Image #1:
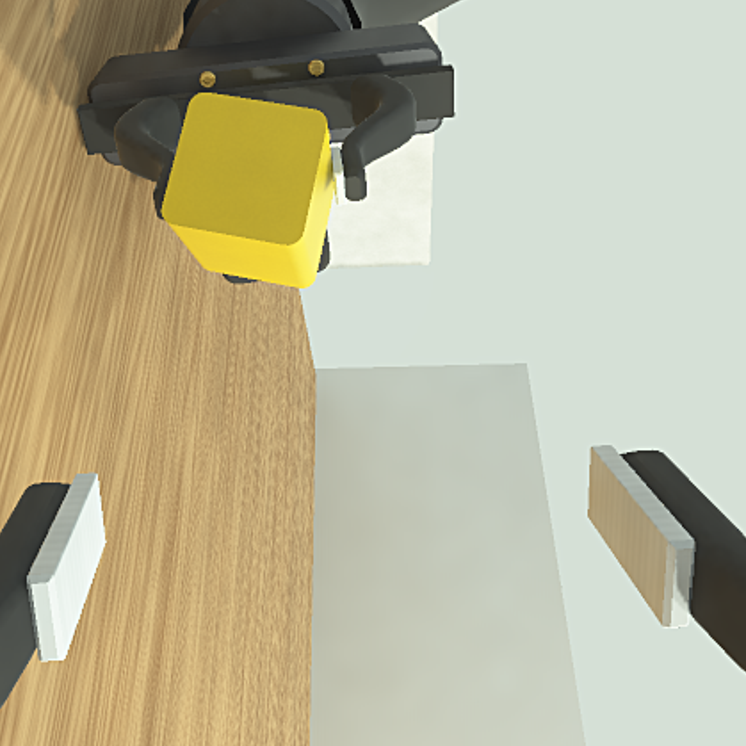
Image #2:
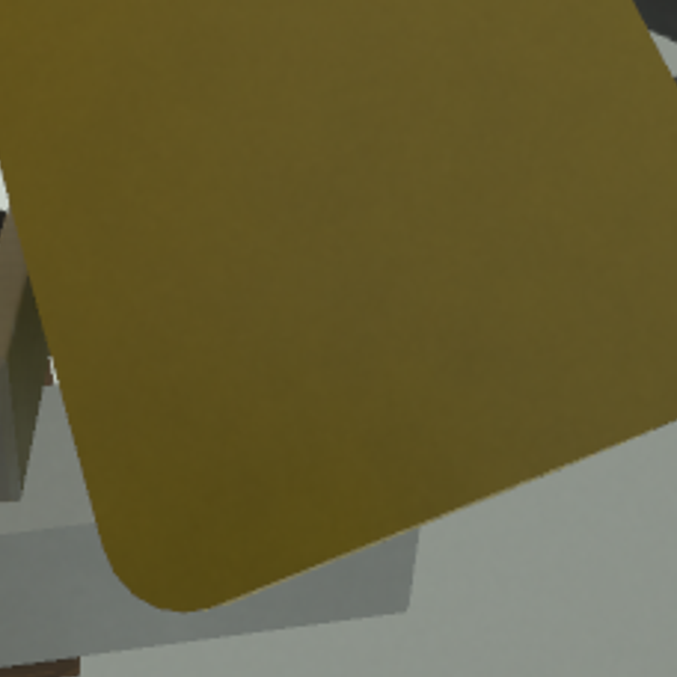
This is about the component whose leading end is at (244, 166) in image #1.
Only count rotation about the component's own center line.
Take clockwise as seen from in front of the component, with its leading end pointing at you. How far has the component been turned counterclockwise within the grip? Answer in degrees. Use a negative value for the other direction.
-17
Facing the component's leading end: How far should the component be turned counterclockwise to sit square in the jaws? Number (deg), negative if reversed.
+17
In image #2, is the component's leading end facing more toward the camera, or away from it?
away
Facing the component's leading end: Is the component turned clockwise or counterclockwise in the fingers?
clockwise
